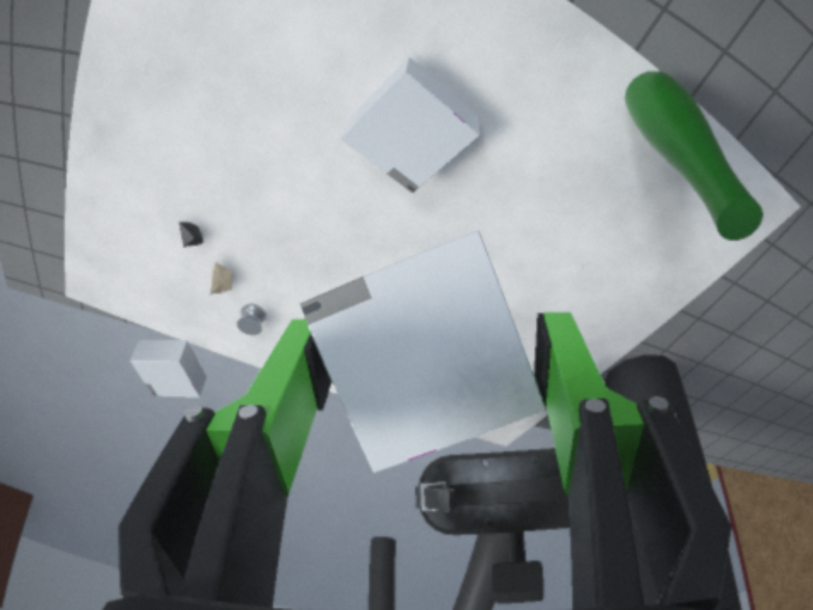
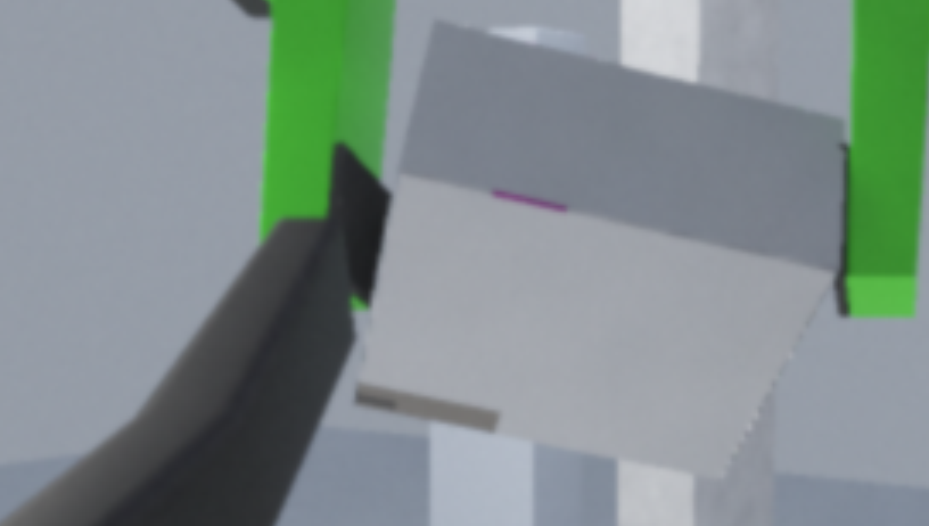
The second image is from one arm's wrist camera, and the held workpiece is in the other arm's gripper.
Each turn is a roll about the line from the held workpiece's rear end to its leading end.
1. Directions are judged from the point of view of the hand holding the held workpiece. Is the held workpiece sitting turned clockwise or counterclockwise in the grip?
counterclockwise
